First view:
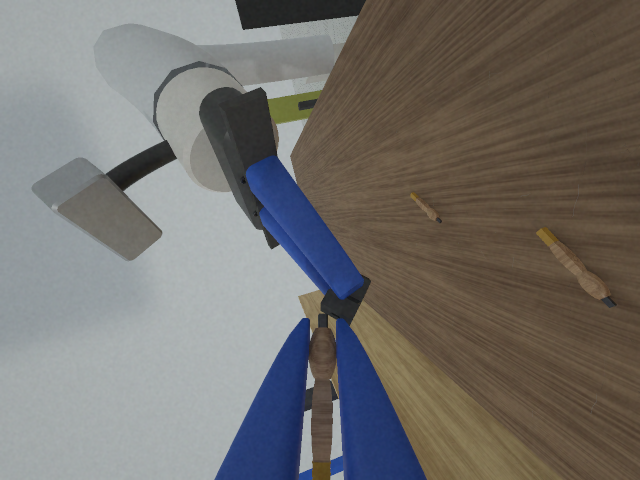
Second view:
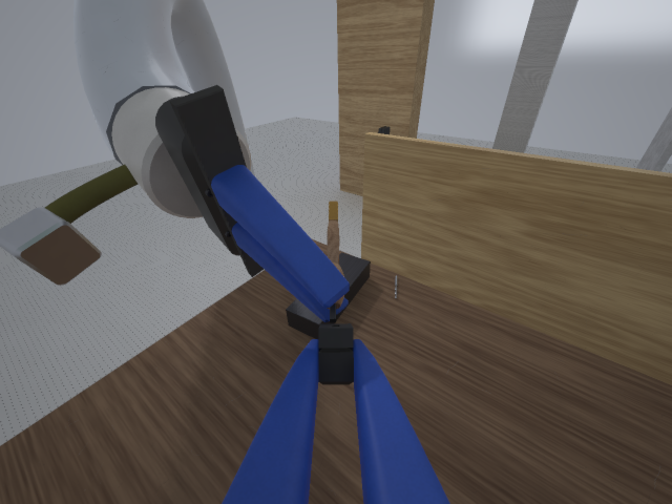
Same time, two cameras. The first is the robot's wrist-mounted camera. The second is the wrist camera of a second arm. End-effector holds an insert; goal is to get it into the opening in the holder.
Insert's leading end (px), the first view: (323, 314)
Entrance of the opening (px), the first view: (335, 315)
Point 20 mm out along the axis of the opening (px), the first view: (315, 352)
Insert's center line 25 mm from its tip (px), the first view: (322, 369)
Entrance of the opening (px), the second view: (335, 325)
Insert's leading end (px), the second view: (332, 320)
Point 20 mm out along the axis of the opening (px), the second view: (335, 282)
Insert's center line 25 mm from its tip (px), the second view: (333, 273)
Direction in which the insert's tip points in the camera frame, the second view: [0.00, 0.81, -0.59]
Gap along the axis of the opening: 2.8 mm
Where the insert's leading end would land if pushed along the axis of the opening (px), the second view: (332, 327)
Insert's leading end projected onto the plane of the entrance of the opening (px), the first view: (325, 309)
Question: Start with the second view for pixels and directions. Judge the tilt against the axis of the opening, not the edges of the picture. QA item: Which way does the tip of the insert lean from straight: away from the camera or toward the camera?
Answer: The tip leans 28° toward the camera.
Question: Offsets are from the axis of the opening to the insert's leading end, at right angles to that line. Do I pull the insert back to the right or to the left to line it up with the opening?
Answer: right
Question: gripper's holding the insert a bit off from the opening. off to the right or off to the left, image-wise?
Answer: to the left
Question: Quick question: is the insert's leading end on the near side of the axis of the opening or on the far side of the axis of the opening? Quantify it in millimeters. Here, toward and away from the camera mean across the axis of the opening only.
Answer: 5.5 mm to the near side
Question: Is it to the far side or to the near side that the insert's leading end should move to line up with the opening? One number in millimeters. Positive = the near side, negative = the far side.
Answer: -5.5
